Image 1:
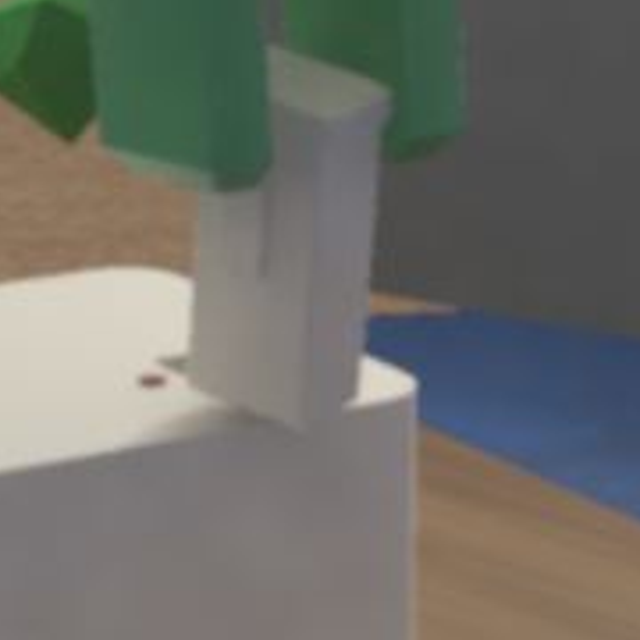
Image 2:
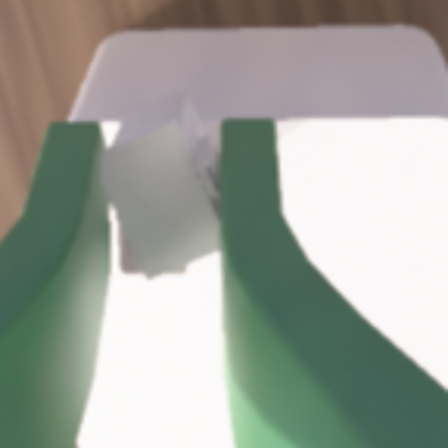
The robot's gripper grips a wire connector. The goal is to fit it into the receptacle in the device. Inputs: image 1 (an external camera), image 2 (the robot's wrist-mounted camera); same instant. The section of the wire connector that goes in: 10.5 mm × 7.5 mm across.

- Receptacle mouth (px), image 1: (231, 369)
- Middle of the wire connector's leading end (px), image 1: (272, 393)
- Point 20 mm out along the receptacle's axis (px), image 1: (229, 105)
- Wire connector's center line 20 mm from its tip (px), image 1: (291, 136)
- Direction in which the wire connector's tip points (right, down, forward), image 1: [-0.12, 0.88, 0.45]
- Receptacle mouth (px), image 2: (151, 230)
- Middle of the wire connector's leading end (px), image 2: (173, 145)
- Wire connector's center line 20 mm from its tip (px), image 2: (163, 191)
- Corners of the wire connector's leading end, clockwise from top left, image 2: (120, 114), (185, 86), (225, 176), (161, 204)
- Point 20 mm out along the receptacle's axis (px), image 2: (132, 325)
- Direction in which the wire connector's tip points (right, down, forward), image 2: [0.03, -0.10, 0.99]
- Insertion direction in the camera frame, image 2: [0.06, -0.28, 0.96]
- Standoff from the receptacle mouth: 1.3 mm
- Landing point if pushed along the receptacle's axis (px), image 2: (174, 141)
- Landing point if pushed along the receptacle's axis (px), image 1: (272, 410)

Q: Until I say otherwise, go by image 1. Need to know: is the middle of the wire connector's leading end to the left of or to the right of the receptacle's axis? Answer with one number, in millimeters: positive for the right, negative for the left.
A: +3.0

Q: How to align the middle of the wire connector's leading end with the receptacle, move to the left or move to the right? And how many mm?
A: Left, 3.0 mm

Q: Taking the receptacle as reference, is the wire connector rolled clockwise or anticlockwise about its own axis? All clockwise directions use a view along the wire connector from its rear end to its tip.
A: Anticlockwise

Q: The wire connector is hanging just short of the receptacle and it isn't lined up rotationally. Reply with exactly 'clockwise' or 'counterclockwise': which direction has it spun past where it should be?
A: counterclockwise

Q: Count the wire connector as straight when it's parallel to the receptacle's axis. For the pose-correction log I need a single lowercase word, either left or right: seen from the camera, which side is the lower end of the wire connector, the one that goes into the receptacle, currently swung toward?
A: left

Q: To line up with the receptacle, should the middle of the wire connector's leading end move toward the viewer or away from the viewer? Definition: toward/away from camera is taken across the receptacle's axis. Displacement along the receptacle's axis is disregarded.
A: Away

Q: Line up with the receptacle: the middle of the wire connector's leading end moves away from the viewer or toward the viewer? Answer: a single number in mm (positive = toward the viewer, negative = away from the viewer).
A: -10.5

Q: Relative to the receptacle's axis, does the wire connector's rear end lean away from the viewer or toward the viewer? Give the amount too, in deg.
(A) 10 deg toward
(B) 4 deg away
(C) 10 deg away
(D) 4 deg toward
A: A

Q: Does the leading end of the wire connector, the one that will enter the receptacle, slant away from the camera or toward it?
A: away

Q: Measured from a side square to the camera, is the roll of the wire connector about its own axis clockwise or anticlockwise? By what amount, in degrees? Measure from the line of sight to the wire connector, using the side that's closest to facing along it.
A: Clockwise, 34 deg

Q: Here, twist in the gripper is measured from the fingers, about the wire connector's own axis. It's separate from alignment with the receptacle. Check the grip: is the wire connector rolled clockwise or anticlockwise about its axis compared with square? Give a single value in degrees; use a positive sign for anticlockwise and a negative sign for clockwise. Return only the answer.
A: +23
